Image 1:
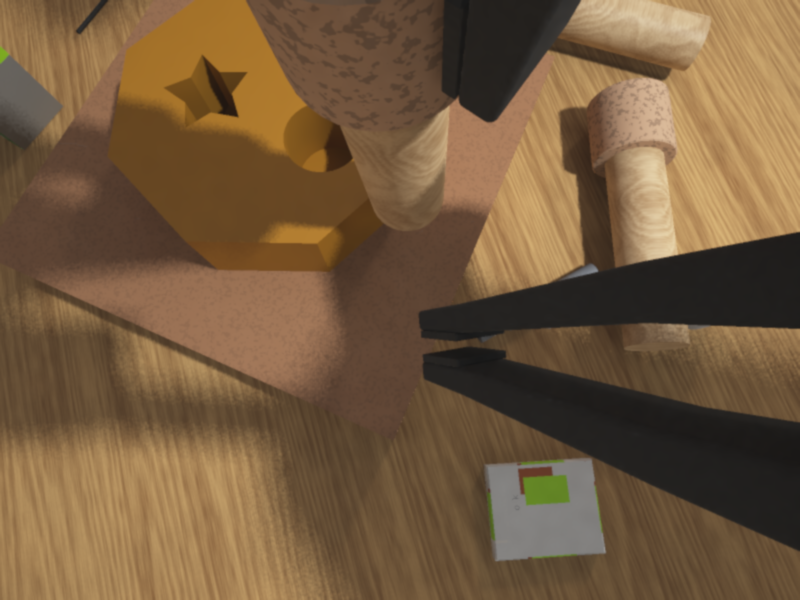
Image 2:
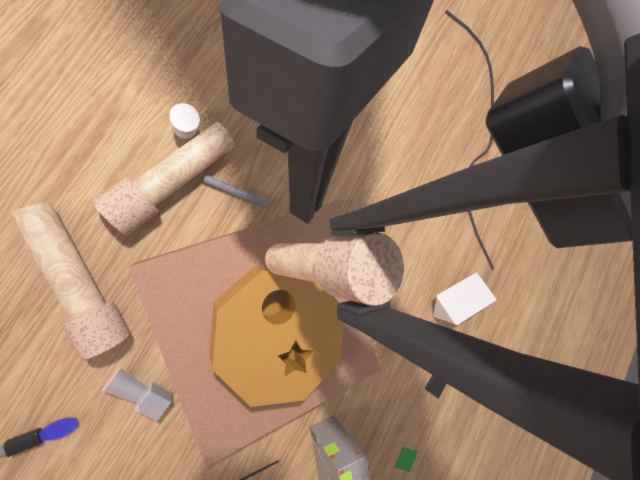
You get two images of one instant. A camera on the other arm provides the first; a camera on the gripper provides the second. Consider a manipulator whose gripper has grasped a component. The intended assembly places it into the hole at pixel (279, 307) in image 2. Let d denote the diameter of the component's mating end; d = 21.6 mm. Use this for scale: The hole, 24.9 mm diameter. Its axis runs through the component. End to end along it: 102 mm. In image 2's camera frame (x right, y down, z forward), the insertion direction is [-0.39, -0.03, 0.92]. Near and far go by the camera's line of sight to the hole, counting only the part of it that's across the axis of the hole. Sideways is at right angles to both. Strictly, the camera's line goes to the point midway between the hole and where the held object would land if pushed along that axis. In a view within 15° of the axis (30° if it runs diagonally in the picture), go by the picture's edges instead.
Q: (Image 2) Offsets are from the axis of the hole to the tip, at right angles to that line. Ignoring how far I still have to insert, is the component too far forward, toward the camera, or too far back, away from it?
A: It's too far forward.

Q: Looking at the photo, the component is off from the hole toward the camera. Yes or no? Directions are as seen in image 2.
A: Yes

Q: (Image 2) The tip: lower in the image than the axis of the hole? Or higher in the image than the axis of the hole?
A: higher

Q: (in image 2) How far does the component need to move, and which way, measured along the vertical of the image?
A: 29.2 mm toward the bottom

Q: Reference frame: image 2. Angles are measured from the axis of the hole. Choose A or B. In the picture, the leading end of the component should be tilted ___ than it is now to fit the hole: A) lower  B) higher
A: B

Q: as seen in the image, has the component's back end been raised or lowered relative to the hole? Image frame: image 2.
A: it's been raised.

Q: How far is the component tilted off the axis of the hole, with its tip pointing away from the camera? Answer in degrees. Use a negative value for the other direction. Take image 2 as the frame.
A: -6

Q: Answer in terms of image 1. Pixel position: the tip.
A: [407, 195]

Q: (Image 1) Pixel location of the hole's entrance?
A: [322, 136]

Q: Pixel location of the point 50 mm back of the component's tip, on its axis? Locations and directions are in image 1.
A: [394, 113]

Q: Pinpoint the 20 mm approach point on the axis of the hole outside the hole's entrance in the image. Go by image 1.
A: [311, 95]

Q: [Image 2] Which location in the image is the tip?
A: [279, 258]

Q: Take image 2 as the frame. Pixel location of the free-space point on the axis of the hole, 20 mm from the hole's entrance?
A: [287, 313]

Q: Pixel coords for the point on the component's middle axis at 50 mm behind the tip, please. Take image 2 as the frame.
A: [316, 262]

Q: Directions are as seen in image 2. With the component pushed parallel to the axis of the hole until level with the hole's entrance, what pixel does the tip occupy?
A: [278, 258]

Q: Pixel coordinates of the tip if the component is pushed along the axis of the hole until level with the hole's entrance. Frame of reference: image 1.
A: [407, 201]

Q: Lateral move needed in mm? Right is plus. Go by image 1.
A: -23.0 mm

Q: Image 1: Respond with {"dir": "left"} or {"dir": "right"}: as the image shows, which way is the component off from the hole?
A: {"dir": "right"}
